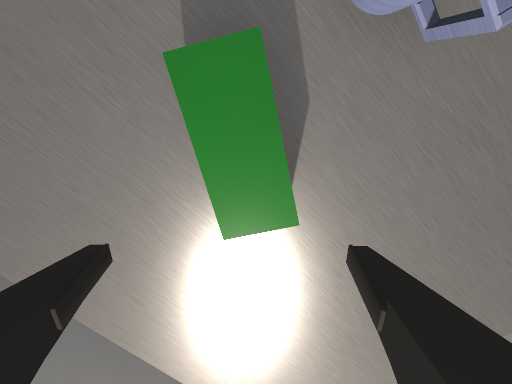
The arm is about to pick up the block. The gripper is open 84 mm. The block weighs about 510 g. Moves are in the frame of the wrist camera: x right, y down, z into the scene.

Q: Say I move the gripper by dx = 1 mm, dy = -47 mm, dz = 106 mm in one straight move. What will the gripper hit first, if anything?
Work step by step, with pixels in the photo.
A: Path of the gripper's tip: [228, 252] to [243, 157]
Height above the table: 177 mm to 61 mm
Nothing is in the way.
Answer: Nothing

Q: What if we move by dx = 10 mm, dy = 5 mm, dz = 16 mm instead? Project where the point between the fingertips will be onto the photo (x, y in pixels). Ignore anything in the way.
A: [256, 255]

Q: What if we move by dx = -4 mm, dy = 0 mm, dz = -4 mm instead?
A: [216, 255]
